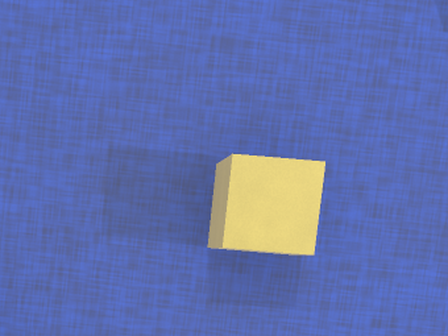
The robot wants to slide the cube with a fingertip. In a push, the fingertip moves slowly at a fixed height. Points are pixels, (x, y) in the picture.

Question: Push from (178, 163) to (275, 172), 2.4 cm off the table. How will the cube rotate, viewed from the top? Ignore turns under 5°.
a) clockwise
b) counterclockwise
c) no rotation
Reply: a
